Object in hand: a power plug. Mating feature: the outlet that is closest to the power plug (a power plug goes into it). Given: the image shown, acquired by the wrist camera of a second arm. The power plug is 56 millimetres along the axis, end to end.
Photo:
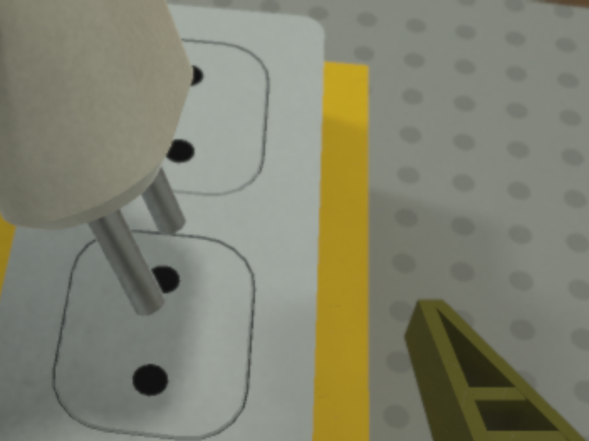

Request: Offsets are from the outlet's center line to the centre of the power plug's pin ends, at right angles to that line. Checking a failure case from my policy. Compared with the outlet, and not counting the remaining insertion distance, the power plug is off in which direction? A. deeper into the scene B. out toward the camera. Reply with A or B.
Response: B
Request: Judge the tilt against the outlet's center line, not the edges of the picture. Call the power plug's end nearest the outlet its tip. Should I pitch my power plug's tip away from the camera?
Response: Yes.
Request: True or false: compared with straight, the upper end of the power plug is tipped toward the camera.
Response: False
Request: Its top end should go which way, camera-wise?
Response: Toward the camera.
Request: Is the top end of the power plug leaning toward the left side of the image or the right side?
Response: Left side
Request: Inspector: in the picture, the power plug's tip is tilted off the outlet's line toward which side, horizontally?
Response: Right
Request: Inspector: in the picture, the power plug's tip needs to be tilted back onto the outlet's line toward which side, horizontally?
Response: Left
